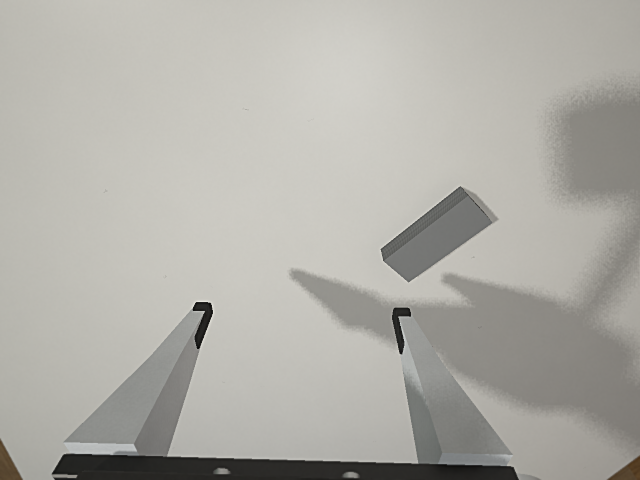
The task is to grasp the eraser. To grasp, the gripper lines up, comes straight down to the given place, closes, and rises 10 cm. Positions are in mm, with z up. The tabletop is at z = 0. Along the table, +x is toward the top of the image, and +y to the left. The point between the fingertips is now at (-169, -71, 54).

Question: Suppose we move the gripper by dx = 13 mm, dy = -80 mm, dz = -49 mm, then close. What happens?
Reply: It's held firmly, and lifts cleanly.

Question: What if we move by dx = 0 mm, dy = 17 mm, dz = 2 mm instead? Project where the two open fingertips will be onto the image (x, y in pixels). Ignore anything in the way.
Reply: (173, 311) and (355, 316)

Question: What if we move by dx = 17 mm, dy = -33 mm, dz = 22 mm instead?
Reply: (278, 315) and (497, 321)

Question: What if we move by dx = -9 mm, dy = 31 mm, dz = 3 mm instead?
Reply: (146, 325) and (322, 330)

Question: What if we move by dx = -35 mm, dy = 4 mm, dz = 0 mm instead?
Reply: (216, 358) and (377, 363)

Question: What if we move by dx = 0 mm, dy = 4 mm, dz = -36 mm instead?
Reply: (223, 260) and (374, 264)

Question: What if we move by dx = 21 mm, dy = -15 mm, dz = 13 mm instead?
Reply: (234, 290) and (443, 296)
